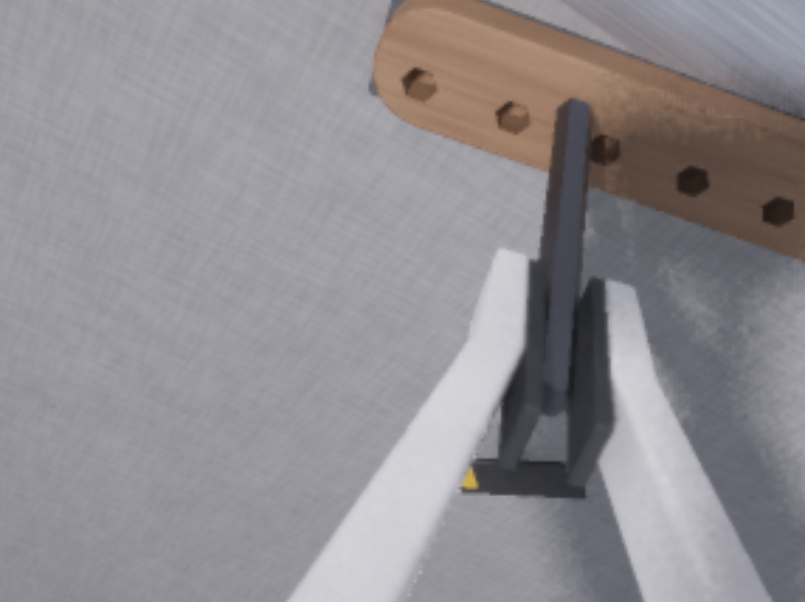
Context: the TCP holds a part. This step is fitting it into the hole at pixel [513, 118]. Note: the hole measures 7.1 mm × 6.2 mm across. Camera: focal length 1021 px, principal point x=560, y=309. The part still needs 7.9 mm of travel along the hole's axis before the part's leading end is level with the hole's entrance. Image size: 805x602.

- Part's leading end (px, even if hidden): x=574, y=112
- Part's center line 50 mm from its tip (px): x=557, y=294
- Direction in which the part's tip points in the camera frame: [0.06, -0.66, 0.75]
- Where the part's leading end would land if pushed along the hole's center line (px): x=577, y=94

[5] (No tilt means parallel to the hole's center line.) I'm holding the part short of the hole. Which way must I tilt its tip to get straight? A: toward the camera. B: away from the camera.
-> B

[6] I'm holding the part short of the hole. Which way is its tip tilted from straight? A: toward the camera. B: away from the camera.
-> A

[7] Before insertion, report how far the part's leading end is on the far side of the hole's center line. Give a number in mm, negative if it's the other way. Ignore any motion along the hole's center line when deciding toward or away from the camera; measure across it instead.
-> -7.0

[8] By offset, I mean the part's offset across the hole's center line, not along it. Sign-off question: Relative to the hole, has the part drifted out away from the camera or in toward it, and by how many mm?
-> In toward the camera, 7.0 mm

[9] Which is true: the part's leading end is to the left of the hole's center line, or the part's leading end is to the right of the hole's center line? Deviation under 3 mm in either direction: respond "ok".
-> Right
